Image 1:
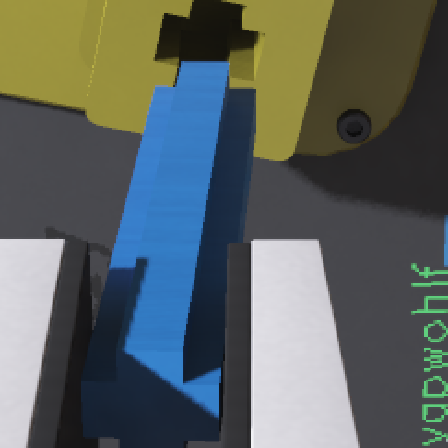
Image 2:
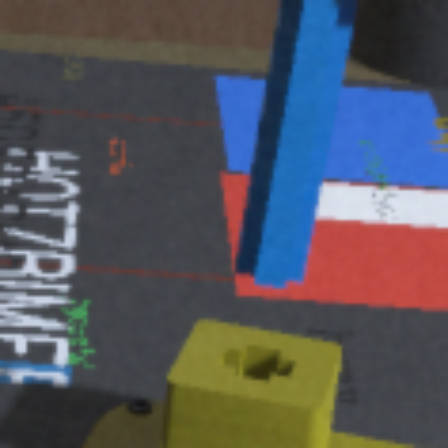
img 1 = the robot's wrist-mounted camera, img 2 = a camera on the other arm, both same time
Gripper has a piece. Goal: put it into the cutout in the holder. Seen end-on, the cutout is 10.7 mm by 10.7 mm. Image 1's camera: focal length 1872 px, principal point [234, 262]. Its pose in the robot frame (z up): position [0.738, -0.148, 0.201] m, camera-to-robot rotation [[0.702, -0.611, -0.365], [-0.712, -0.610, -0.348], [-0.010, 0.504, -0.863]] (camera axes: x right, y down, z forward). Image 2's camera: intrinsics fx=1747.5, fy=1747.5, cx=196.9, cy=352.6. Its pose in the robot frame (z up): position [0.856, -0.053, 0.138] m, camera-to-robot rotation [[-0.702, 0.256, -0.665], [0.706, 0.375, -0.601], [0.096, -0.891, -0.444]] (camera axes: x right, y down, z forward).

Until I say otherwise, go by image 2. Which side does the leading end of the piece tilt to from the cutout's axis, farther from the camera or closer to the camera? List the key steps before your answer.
Leading end at [268, 271]
30 mm back along its center line: [304, 74]
If it were straight, that would be at [294, 68]
The difference has a component of 3.6 px closer to the camera
At about 2.19 px/mm, that's 3.6 / 2.19 = 1.6 mm
Its tail end leans asin(1.6 / 30) = 3° that way, so its leading end points farther from the camera
Final answer: Farther
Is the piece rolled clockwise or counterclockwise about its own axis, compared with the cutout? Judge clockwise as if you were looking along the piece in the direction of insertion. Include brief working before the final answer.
Across its leading end, its midline runs from [235, 266] to [302, 275]
Matched to the cutout, that would run from [236, 263] to [301, 278]
So it's rolled about 12° counterclockwise
Final answer: Counterclockwise
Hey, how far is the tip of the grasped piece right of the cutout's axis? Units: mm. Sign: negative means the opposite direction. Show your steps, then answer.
Leading end at [268, 271], cutout at [257, 362]
Gap along the axis ≈ 14.7 mm
Pushed straight in, it lands at [257, 362]
Its miss has a component of 0.3 px right
Scale that way ≈ 6.83 px/mm
Offset = 0.3 / 6.83 = 0.0 mm
Final answer: 0.0
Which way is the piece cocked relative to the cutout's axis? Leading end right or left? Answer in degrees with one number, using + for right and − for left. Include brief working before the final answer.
Leading end at [268, 271]
30 mm back along its center line: [304, 74]
If it were straight, that would be at [294, 68]
The difference has a component of 11.3 px right
At about 7.42 px/mm, that's 11.3 / 7.42 = 1.5 mm
Its tail end leans asin(1.5 / 30) = 3° that way, so its leading end points left
Final answer: -3
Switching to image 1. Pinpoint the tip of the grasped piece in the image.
[205, 109]
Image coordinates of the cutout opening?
[209, 47]
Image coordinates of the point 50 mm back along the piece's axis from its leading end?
[157, 372]
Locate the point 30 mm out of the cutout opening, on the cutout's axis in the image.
[202, 184]
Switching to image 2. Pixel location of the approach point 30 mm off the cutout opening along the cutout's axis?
[281, 170]
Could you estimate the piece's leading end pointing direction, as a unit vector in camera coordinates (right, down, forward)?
[-0.14, 0.86, 0.49]
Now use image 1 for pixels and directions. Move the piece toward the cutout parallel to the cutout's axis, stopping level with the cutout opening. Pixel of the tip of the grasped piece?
[209, 47]
